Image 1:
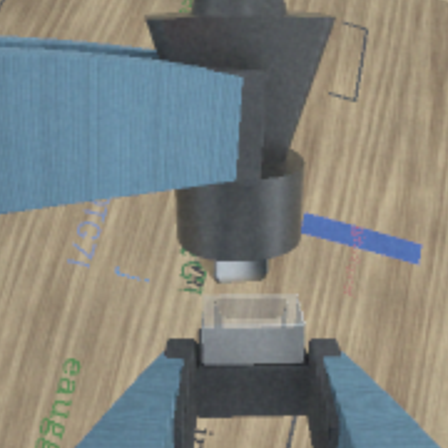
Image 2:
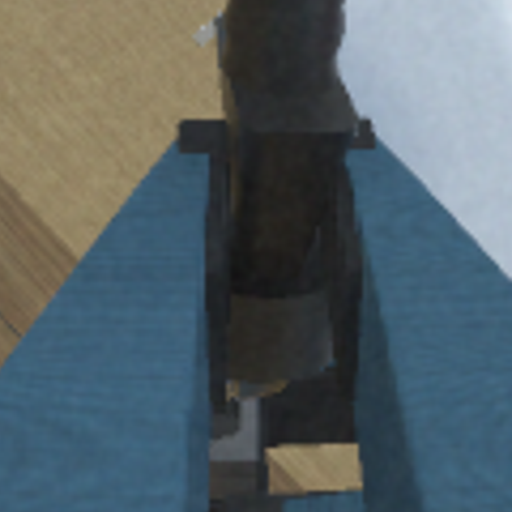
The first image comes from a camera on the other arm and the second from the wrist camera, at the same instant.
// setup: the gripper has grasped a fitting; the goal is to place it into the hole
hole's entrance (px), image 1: (251, 308)
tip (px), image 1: (238, 273)
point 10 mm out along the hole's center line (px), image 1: (252, 266)
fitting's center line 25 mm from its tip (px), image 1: (238, 154)
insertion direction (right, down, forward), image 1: [0.00, 0.88, 0.48]
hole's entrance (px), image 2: (211, 407)
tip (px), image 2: (253, 369)
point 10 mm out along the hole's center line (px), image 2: (208, 362)
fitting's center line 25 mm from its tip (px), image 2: (265, 236)
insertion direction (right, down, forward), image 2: [0.02, 0.89, 0.46]
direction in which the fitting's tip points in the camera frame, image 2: [-0.06, 0.89, 0.46]
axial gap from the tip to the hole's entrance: 12 mm
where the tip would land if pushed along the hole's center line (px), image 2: (254, 422)
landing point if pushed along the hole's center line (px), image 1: (238, 323)
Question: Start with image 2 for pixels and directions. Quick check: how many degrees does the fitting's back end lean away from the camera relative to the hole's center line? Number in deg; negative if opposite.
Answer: -0.3
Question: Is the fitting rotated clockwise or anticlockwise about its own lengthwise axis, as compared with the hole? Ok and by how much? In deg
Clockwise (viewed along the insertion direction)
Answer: 7.5 degrees anticlockwise
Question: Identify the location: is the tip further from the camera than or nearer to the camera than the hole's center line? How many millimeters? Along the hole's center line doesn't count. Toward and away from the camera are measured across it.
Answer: 4 mm nearer
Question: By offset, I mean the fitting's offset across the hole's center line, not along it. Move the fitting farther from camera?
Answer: Yes
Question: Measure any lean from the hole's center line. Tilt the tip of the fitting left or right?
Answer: Right
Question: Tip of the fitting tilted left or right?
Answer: Left
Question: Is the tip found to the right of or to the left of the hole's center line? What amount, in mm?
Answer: 7 mm right
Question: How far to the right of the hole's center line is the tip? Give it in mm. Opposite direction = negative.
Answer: 7
